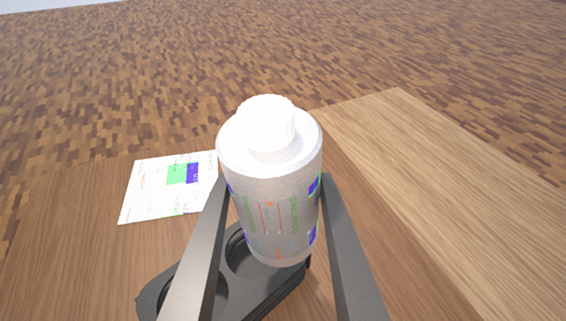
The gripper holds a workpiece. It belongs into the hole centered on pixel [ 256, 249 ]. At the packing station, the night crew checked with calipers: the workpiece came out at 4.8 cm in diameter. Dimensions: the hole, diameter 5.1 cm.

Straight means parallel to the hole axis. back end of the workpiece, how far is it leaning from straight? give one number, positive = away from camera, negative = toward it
-3.9°

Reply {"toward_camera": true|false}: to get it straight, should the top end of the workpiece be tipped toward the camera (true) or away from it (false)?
{"toward_camera": false}

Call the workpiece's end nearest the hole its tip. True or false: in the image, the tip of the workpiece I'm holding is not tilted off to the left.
True

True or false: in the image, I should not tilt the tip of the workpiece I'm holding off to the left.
False

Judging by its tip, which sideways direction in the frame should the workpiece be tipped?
Left

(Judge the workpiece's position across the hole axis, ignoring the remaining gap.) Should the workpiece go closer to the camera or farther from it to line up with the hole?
Farther

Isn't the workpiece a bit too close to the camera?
Yes

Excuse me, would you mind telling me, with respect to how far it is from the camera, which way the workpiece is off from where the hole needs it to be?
Too near the camera

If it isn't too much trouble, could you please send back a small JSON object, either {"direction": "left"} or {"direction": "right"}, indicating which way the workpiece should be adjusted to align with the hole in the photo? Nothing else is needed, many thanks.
{"direction": "left"}

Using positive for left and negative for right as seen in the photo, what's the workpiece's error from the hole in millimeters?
-20 mm

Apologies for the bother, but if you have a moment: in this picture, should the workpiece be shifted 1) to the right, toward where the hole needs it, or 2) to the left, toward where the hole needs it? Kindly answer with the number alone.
2
